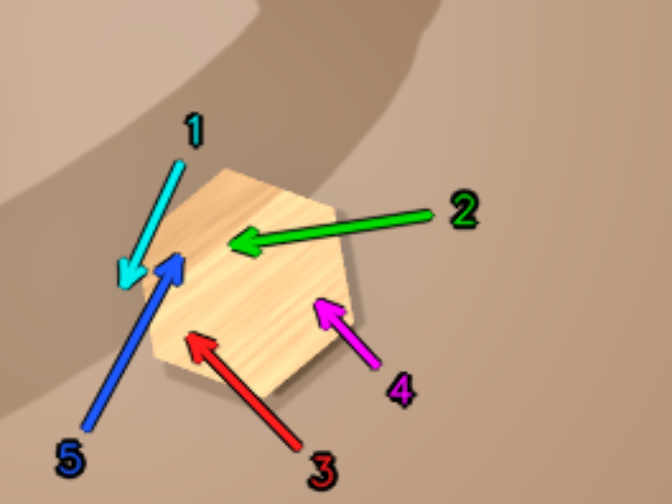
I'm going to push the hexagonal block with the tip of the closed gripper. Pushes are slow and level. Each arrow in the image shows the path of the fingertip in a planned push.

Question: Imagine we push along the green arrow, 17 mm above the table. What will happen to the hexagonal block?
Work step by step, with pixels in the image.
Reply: The push goes from (428, 215) to (234, 244).
In the image, it goes mostly left.
The center of mass is at (246, 282).
The push's line passes above the center of mass.
Pushing left, above the center of mass, turns it counterclockwise.
Answer: It slides, and turns counterclockwise by about 30° (seen from above).
